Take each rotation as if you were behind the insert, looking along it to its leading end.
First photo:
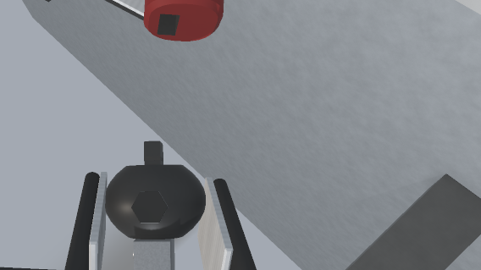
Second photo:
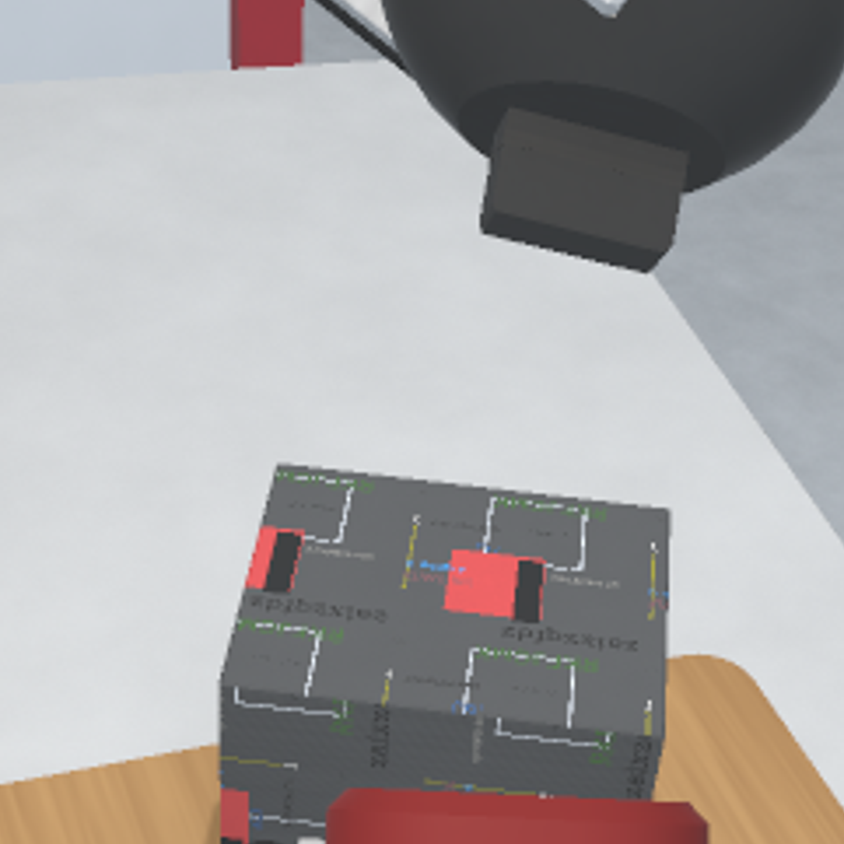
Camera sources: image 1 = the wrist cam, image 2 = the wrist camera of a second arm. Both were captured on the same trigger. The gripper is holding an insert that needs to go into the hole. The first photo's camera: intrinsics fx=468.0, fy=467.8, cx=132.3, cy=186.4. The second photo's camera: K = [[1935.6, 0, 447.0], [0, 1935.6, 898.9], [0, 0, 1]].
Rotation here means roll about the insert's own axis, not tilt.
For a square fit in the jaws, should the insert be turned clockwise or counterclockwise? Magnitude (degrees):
Clockwise, 8°
